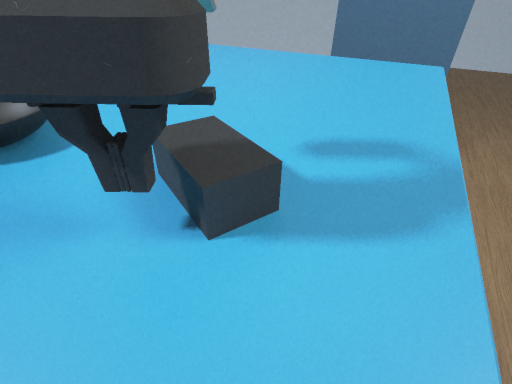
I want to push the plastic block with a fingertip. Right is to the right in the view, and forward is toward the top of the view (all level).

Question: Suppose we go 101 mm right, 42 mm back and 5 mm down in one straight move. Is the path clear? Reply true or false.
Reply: false
